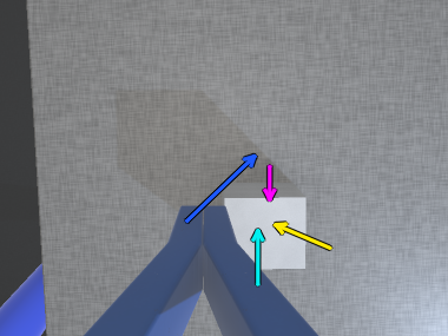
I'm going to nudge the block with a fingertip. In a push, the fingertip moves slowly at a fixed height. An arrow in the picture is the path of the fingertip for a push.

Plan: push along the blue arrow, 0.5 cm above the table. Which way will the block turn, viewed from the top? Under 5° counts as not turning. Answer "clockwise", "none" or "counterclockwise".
clockwise
